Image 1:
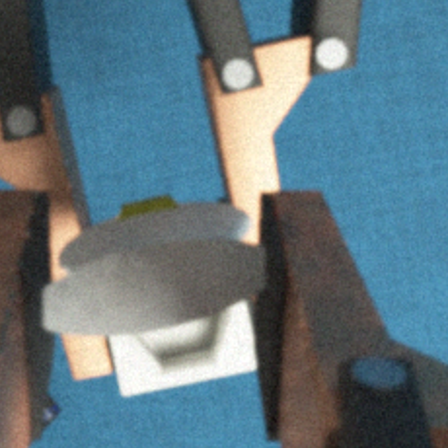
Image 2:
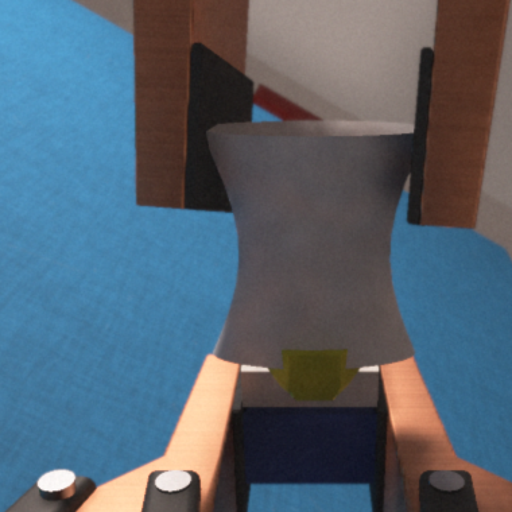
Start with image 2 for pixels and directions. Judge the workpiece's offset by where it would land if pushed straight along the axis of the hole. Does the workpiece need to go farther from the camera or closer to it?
Farther from the camera, by 14.6 mm.
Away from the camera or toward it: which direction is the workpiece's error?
Toward the camera.
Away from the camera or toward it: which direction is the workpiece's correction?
Away from the camera.
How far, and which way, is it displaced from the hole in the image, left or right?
0.7 mm right
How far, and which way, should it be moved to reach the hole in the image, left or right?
0.7 mm left
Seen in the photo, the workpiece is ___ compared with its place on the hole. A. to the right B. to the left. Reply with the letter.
A
